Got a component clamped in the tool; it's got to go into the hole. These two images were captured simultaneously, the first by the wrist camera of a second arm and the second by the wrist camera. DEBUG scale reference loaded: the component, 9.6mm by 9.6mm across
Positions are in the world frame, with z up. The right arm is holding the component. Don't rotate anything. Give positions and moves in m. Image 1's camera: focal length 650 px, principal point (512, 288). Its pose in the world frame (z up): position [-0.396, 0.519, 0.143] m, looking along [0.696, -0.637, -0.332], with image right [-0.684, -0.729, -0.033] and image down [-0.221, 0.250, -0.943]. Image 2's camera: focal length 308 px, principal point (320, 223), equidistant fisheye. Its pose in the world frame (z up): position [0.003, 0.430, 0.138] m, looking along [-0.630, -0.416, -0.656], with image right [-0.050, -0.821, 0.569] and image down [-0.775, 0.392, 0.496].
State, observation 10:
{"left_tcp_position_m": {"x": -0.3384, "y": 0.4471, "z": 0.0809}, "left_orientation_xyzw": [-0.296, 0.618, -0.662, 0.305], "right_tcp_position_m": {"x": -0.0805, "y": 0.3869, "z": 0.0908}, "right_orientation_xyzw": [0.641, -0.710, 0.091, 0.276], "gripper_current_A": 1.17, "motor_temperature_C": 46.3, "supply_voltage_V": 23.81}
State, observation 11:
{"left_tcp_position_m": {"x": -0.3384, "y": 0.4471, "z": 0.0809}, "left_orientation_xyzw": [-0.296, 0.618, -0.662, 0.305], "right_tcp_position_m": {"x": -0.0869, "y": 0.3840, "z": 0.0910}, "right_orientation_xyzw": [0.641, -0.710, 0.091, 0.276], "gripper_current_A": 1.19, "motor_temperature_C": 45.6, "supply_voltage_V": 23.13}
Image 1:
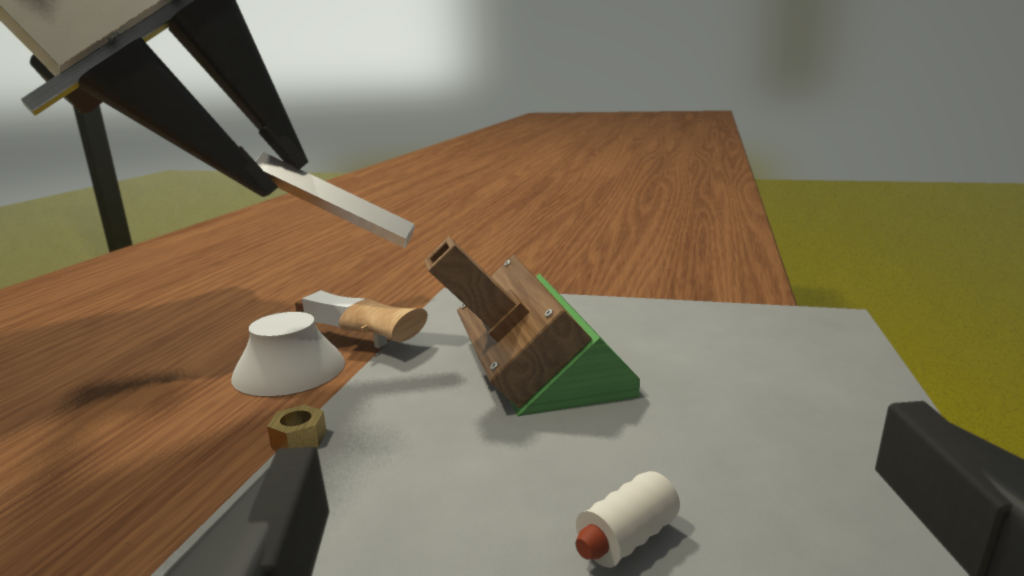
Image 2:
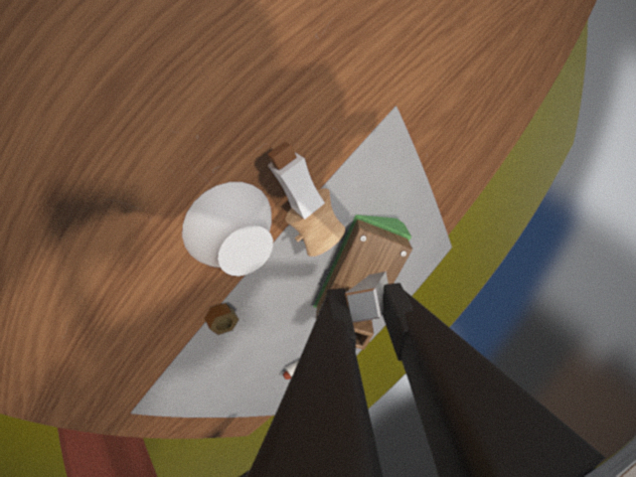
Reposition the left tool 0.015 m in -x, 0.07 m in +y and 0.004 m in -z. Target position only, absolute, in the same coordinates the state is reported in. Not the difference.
{"x": -0.3534, "y": 0.5171, "z": 0.0769}
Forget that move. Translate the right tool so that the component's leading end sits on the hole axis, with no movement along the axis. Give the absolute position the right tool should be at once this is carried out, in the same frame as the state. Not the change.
{"x": -0.1310, "y": 0.4014, "z": 0.0966}
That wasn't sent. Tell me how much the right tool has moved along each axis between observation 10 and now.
{"x": -0.0064, "y": -0.0029, "z": 0.0002}
